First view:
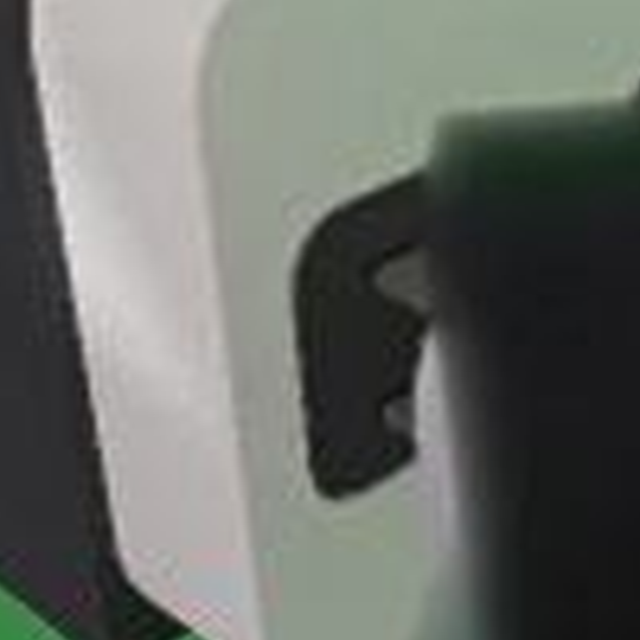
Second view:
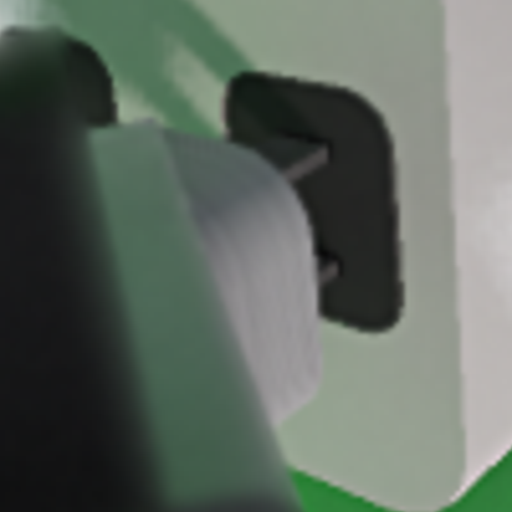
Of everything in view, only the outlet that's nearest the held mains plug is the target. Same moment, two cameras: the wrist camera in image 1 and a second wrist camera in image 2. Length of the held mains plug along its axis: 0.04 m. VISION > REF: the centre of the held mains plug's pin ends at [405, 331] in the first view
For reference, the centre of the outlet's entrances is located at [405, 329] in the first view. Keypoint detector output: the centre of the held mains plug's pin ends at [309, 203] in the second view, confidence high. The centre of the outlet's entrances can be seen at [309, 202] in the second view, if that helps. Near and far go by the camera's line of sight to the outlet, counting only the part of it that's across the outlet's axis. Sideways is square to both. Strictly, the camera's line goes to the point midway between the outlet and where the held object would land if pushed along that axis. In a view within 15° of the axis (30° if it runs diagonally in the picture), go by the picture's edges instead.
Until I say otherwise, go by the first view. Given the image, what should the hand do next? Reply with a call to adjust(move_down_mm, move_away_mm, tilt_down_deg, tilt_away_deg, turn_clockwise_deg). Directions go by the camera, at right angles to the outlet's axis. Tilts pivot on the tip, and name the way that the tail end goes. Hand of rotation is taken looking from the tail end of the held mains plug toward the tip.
adjust(-0.1, 0.1, 0, 0, 0)
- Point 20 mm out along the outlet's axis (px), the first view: [587, 420]
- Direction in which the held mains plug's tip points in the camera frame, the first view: [-0.76, -0.29, 0.58]
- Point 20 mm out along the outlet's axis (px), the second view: [178, 283]
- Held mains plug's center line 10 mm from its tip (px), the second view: [246, 242]
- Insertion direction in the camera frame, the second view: [0.70, -0.33, 0.63]
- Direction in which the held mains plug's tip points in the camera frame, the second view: [0.71, -0.34, 0.62]
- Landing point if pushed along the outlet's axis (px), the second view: [310, 202]
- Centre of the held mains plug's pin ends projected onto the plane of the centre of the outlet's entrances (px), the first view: [404, 330]
